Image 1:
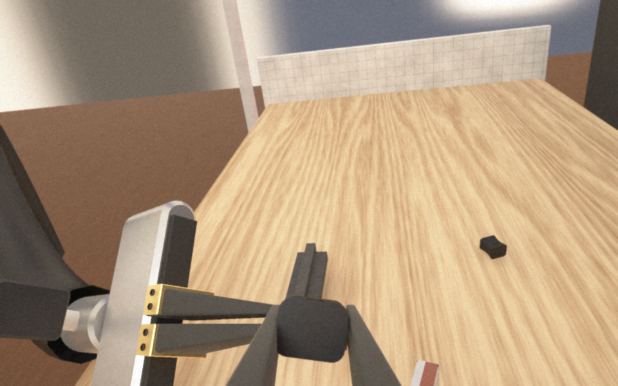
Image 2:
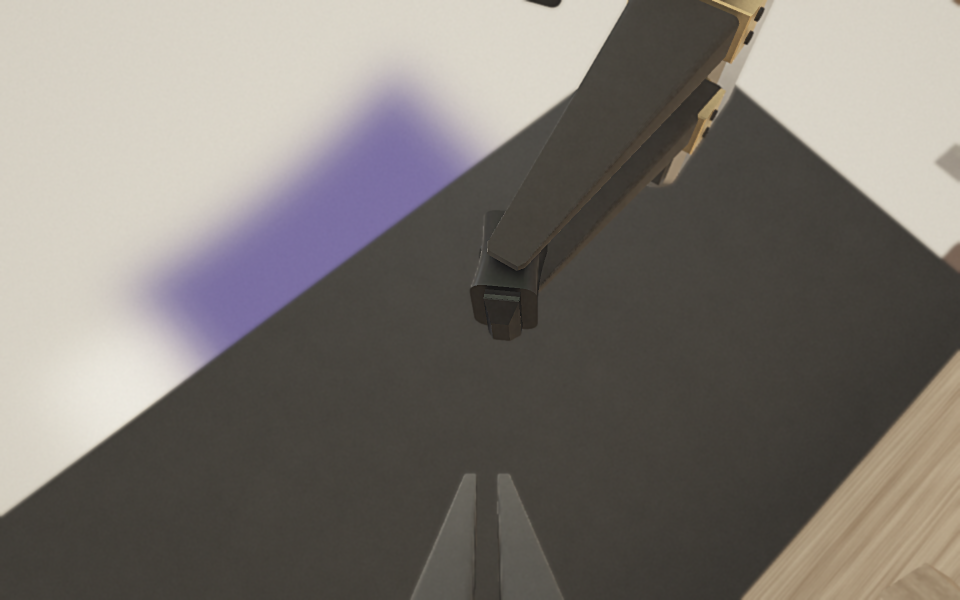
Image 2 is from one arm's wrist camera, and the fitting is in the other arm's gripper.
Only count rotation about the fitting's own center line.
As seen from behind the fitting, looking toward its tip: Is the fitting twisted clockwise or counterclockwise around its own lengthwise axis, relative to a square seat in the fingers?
Clockwise
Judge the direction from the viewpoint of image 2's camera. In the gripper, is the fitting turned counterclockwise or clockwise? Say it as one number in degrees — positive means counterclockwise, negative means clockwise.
7
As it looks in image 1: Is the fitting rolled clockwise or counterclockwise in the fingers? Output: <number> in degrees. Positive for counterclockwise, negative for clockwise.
-7
